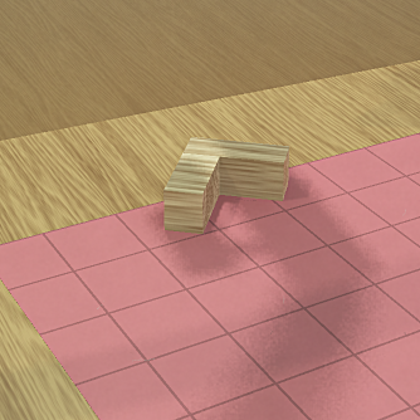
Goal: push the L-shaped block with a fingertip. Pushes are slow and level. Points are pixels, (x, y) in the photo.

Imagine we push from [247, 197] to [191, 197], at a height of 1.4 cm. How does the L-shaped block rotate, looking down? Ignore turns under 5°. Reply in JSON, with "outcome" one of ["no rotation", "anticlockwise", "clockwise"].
{"outcome": "clockwise"}
